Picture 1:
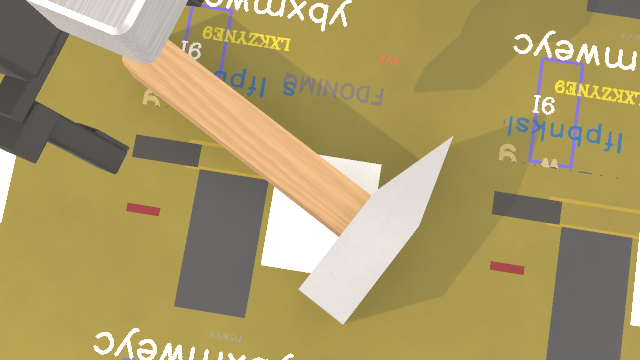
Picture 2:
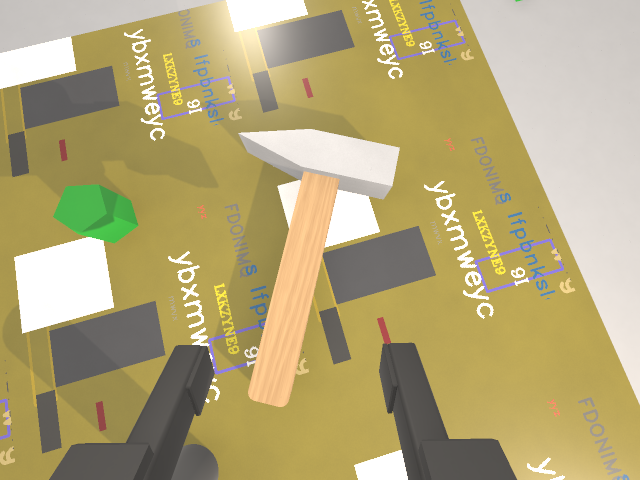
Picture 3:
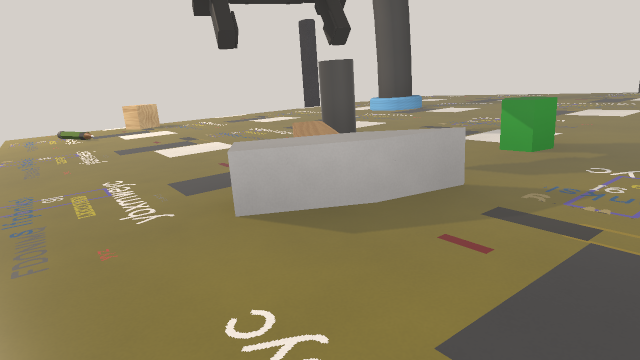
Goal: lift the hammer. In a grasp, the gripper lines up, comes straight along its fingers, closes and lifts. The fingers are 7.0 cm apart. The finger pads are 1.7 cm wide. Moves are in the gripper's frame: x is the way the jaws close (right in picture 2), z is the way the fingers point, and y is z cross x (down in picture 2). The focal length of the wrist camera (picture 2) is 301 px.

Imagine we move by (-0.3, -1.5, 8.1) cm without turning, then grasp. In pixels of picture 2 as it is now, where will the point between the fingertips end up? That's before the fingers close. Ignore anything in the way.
(298, 233)

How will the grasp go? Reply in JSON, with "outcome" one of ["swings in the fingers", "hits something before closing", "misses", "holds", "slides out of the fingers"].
{"outcome": "misses"}

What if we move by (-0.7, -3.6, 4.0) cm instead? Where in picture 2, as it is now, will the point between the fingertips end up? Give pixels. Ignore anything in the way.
(282, 236)

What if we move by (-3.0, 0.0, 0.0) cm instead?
(224, 359)
